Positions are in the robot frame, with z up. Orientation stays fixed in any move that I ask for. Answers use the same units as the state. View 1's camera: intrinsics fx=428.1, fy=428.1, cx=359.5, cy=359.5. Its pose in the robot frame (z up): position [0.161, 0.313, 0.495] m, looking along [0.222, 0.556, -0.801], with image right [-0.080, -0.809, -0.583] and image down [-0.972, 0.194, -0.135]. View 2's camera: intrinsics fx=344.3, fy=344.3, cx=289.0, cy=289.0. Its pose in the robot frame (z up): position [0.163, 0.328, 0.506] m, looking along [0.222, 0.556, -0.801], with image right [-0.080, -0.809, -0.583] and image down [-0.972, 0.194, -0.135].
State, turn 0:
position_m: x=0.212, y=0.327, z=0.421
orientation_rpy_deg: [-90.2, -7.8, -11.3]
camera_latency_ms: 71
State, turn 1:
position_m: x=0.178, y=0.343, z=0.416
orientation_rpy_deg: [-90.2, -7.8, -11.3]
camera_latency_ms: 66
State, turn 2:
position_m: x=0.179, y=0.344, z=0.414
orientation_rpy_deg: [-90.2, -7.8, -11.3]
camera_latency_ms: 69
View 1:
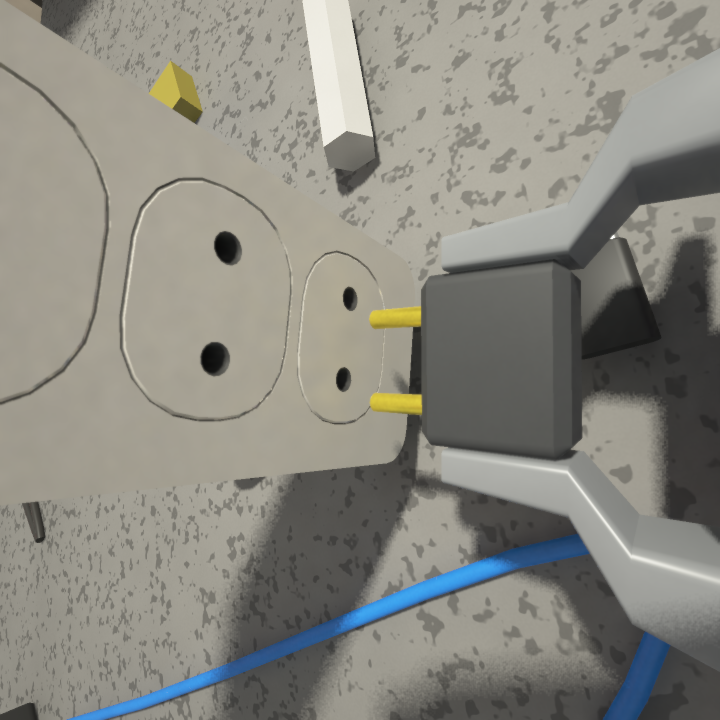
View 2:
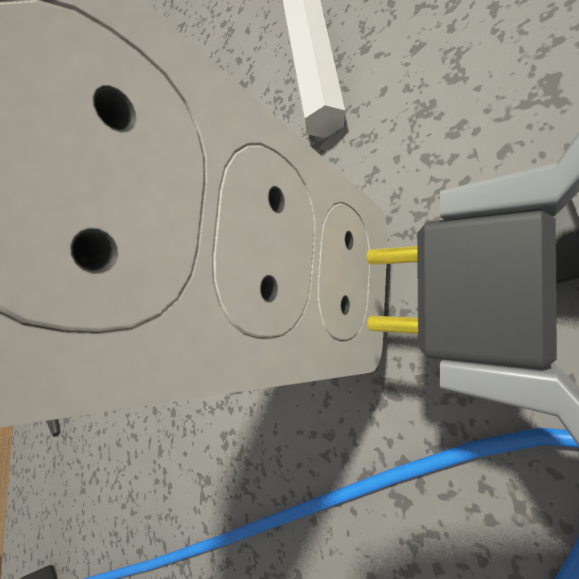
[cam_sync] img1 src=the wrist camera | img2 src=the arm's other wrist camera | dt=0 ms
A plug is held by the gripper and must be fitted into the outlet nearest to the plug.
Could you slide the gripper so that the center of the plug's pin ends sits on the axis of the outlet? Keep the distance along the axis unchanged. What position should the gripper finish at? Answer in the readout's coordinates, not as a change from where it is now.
x=0.184, y=0.343, z=0.418

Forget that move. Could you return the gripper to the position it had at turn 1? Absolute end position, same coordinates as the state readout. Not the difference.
x=0.178, y=0.343, z=0.416
